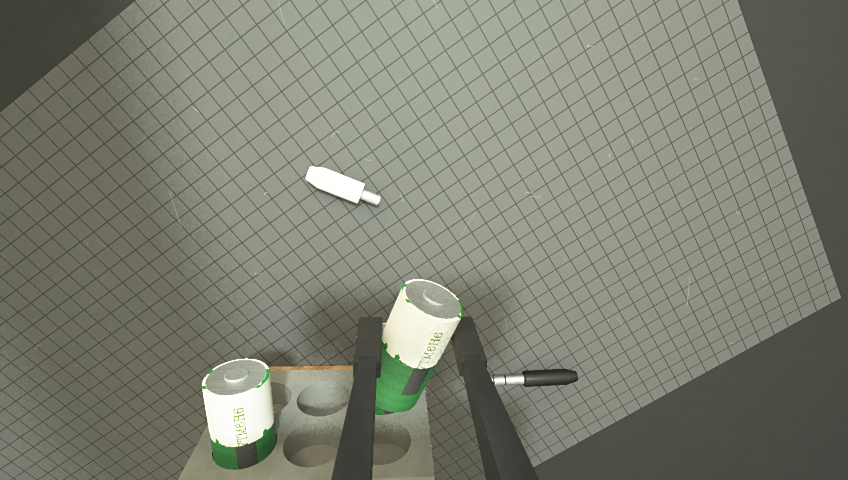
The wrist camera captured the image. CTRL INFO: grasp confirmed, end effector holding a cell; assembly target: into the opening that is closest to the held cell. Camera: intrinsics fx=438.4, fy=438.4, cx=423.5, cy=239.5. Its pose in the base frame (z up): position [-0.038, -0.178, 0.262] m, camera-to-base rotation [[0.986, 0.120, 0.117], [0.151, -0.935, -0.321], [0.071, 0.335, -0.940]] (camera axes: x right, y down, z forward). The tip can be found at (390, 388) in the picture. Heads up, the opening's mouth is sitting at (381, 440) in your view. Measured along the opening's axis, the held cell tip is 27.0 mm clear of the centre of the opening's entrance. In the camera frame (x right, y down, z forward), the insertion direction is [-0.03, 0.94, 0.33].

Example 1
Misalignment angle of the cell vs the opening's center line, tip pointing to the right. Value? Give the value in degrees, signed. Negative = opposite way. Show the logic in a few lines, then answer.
Tip at (390, 388)
50 mm back along its center line: (433, 298)
If it were straight, that would be at (391, 284)
The difference has a component of 41.6 px to the right
At about 2.53 px/mm, that's 41.6 / 2.53 = 16.4 mm
Its back end leans asin(16.4 / 50) = 19° that way, so its tip points to the left
So: -19
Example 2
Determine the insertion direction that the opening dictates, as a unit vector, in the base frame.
[0.12, -0.99, 0.00]
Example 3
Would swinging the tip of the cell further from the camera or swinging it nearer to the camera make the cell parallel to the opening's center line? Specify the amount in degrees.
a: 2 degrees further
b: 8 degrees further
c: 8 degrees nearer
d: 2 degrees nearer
c
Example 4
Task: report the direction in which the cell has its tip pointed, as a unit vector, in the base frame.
[-0.22, -0.97, -0.13]
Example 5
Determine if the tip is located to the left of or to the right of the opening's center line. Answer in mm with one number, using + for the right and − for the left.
3.8
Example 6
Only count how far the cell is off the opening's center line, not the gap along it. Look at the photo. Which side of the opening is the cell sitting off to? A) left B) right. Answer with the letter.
B
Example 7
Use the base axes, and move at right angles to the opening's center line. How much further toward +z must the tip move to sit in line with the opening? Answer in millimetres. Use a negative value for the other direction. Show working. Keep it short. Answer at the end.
Move to the right ≈ -3.8 mm, along [0.99, 0.12, -0.01]
Move further from the camera ≈ -2.0 mm, along [-0.01, 0.00, -1.00]
z: -3.8 × -0.01 + -2.0 × -1.0 = 2.0 mm
So: 2.0
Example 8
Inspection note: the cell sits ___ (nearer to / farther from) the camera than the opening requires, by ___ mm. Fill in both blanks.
Farther from, 2.0 mm
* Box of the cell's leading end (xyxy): [361, 366, 417, 412]
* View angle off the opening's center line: 46 degrees
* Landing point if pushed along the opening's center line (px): (389, 437)
